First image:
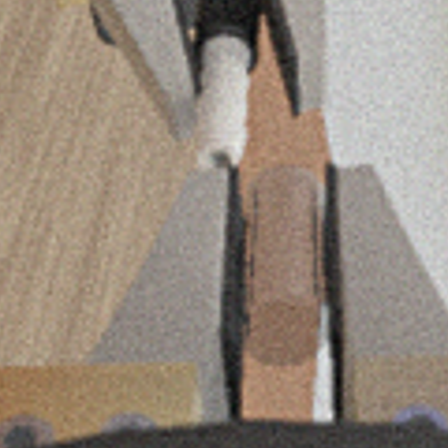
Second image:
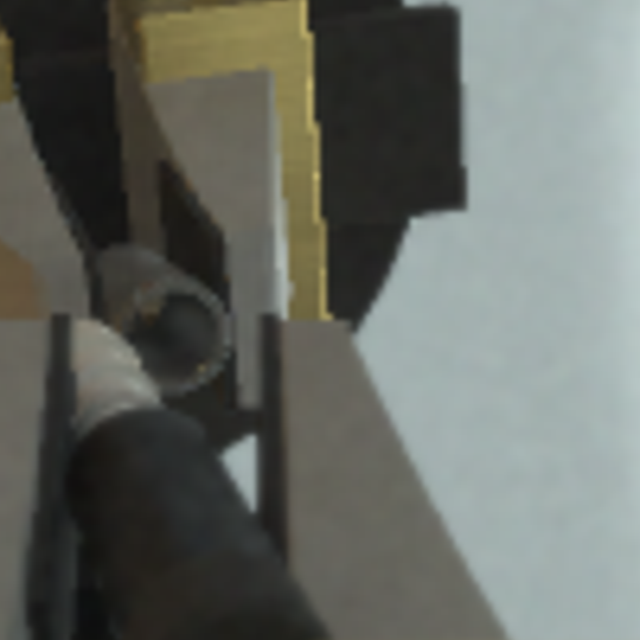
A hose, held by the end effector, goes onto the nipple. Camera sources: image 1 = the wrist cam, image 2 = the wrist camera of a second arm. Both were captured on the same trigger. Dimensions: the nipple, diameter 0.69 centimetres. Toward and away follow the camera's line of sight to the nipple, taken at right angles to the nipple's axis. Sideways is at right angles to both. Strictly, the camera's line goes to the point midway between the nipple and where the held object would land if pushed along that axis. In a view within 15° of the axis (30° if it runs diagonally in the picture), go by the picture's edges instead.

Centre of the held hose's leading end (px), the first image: (285, 197)
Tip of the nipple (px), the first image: (218, 160)
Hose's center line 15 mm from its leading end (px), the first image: (283, 270)
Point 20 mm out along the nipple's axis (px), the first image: (210, 270)
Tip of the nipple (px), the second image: (83, 355)
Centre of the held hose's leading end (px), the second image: (173, 336)
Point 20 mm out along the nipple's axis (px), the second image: (47, 278)
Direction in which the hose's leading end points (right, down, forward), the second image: [0.20, 0.16, -0.97]
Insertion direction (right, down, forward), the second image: [0.22, 0.32, -0.92]
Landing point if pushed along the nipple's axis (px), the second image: (205, 386)
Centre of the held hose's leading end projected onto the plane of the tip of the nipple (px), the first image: (285, 134)
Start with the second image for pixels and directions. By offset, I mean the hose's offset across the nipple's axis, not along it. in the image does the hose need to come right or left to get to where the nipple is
left
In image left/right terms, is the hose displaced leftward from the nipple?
No
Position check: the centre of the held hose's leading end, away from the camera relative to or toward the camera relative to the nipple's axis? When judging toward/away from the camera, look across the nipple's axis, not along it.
Away
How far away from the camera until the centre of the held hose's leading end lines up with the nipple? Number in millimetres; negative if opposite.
-7
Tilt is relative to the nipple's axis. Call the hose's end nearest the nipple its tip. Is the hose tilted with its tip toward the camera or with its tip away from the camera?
It's tilted 9° with its tip toward the camera.
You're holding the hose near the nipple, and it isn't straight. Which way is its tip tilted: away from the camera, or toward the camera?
toward
